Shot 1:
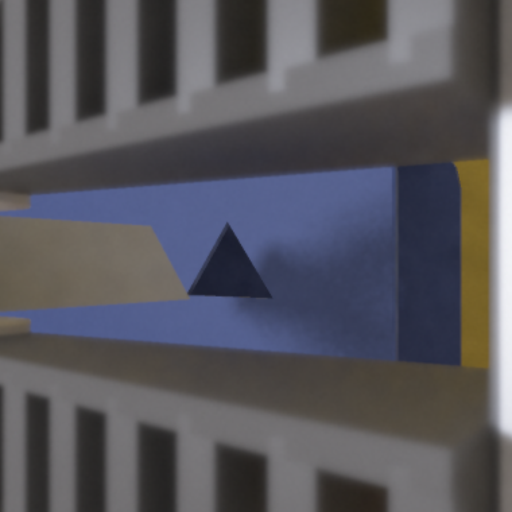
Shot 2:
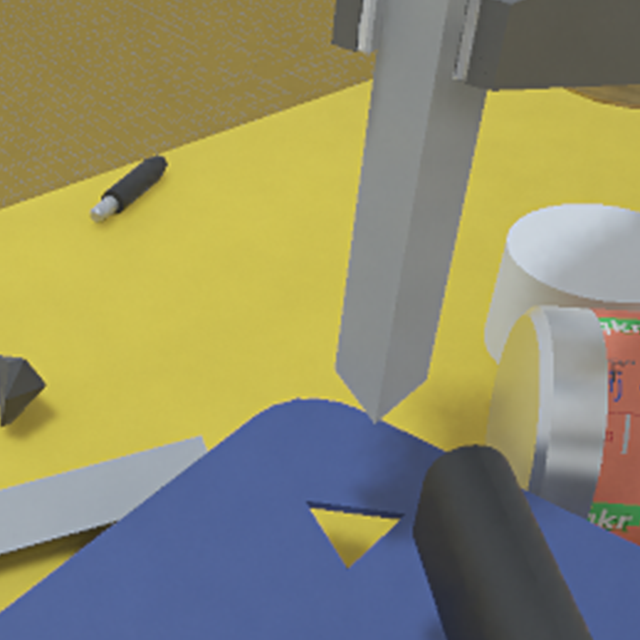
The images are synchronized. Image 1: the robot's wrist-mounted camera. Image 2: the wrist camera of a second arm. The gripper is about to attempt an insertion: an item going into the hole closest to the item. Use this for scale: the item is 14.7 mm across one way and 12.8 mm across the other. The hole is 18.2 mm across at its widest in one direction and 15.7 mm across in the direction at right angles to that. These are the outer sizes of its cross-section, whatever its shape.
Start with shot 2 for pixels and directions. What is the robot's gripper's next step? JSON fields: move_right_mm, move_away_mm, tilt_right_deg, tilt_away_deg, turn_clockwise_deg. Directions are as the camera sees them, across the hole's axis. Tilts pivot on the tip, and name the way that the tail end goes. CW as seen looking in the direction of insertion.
{"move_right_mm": -0.4, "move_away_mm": -0.6, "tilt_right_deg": 0, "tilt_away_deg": 0, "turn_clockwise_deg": 0}
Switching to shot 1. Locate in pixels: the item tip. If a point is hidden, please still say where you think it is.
(150, 273)
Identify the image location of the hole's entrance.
(227, 271)
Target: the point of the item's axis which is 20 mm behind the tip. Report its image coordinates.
(81, 274)
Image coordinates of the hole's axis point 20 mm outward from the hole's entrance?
(177, 272)
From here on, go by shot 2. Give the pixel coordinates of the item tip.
(378, 390)
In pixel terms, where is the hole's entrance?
(352, 527)
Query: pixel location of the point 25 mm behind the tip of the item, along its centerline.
(402, 249)
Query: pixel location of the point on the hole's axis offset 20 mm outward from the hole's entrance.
(367, 441)
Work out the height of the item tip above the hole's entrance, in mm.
30
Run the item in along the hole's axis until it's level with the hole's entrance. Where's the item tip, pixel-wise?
(355, 525)
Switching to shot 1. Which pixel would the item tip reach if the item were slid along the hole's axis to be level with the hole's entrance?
(230, 272)
